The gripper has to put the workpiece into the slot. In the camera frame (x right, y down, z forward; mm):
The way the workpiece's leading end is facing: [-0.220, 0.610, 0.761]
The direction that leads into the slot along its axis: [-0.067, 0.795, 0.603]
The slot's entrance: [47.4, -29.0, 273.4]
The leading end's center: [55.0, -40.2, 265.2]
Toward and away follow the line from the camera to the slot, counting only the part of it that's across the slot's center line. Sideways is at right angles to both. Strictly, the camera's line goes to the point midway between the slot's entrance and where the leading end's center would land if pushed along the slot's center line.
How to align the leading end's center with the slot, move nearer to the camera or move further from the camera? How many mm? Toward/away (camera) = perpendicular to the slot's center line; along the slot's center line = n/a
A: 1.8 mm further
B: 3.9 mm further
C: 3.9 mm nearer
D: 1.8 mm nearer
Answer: D
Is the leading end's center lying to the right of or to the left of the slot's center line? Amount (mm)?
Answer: right, 6.3 mm
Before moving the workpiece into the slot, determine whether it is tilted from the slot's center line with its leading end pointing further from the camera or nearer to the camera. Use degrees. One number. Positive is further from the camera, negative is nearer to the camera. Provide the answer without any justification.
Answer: 11.3
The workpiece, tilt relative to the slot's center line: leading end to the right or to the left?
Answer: left
